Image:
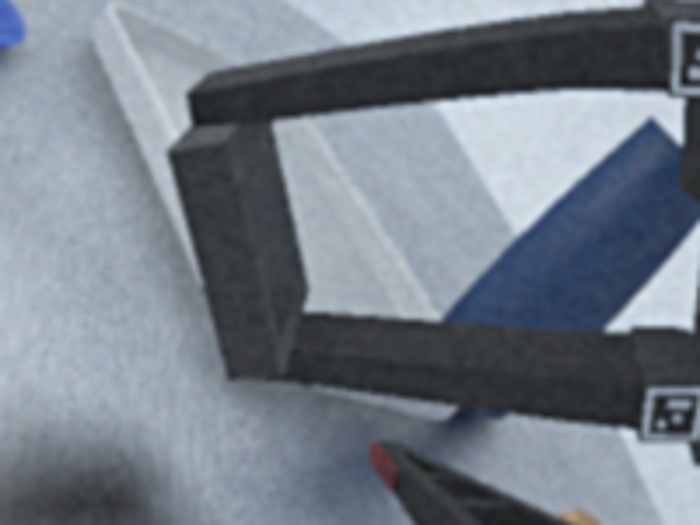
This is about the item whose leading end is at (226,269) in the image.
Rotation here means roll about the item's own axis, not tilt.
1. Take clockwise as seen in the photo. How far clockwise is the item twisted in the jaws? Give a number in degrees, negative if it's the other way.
-6
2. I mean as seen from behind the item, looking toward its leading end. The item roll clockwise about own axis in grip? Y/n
yes
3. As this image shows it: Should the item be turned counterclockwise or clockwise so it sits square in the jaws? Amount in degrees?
6° clockwise
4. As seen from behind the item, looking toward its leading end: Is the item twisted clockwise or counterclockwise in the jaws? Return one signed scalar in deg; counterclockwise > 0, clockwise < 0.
-6
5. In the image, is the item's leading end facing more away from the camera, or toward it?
toward
